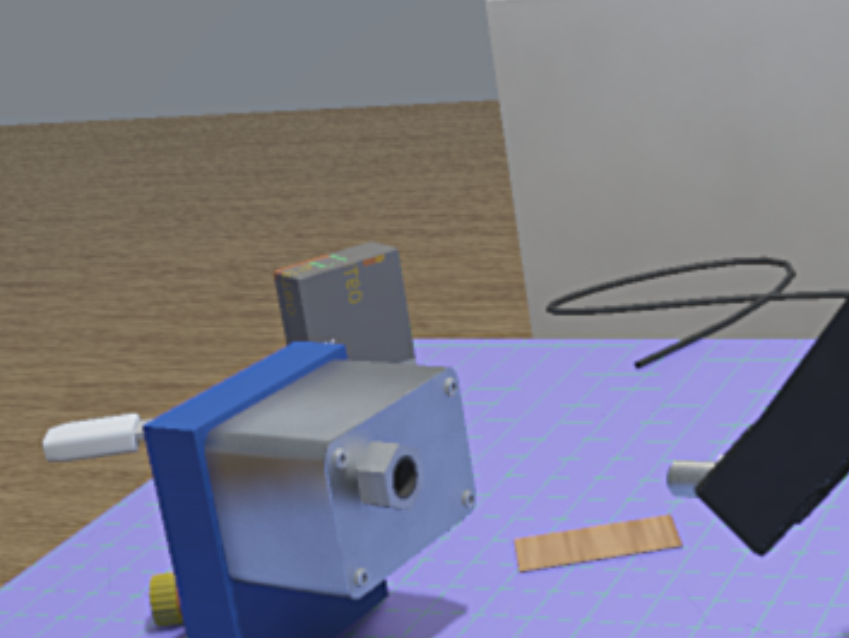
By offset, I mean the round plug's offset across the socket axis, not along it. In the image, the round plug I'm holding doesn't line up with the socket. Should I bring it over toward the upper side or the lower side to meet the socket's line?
lower
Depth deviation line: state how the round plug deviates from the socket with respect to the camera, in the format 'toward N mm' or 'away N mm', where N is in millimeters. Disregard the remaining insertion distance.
away 3.7 mm
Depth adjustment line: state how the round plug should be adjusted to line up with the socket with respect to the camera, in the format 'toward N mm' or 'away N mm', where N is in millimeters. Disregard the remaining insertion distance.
toward 3.7 mm
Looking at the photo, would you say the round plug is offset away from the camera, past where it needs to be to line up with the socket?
Yes
